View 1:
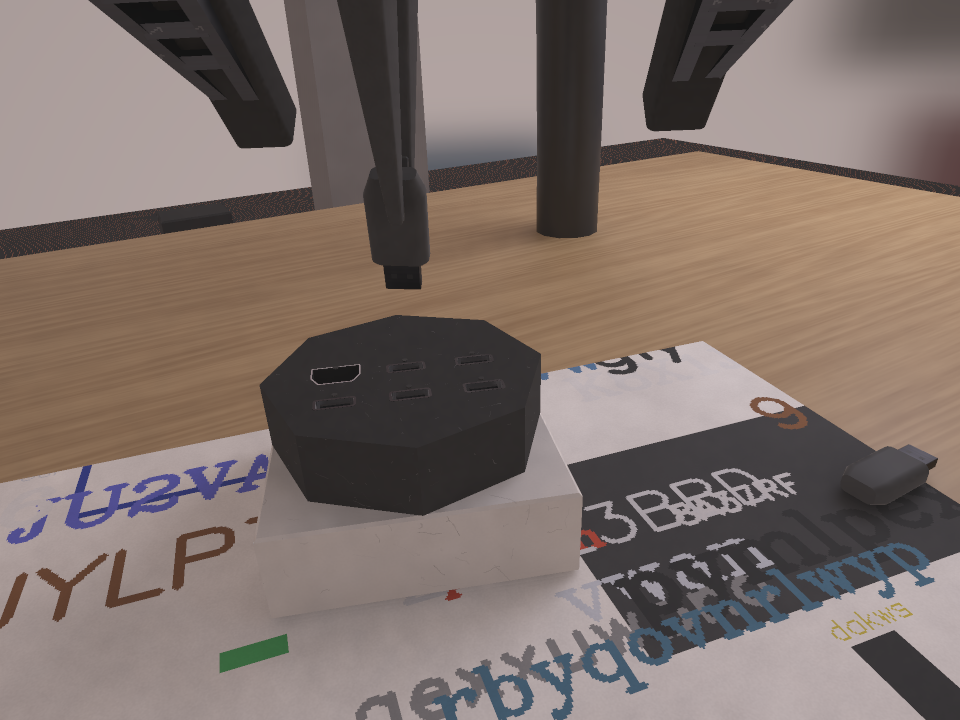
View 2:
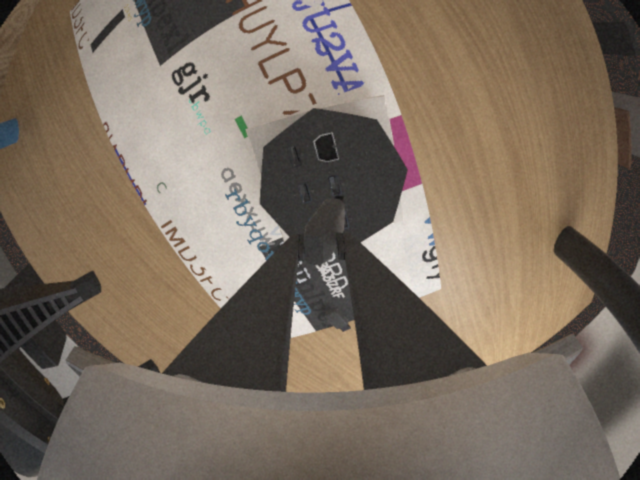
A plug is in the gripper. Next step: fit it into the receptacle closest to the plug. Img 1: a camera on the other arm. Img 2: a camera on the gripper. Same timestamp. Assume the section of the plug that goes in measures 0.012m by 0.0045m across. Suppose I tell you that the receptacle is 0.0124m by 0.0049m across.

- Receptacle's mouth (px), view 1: (405, 367)
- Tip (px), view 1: (404, 285)
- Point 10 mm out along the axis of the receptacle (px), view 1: (403, 342)
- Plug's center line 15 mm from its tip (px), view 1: (400, 249)
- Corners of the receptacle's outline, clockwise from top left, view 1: (388, 365), (422, 362), (423, 368), (389, 372)
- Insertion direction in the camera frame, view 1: [0.03, 0.89, 0.46]
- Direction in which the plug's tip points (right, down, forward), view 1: [0.00, 0.70, 0.71]
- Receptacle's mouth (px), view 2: (335, 185)
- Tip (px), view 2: (340, 206)
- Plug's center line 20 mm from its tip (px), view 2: (329, 223)
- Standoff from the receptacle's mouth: 31.3 mm
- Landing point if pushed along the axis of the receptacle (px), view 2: (335, 188)
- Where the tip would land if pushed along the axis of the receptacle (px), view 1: (411, 366)
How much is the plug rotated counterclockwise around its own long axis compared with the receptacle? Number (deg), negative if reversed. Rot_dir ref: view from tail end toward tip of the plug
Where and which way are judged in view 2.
-13
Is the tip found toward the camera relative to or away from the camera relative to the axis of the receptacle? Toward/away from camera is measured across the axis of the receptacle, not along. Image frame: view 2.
Away
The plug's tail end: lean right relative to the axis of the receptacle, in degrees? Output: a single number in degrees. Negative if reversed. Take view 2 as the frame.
-19
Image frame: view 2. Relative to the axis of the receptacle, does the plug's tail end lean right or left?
Left
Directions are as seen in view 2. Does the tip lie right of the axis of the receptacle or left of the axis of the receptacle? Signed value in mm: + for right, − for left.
0.1
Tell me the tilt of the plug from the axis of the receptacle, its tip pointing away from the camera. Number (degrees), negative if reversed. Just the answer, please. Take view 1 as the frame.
19
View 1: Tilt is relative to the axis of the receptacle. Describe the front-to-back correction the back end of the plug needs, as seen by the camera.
Leaning away from the camera
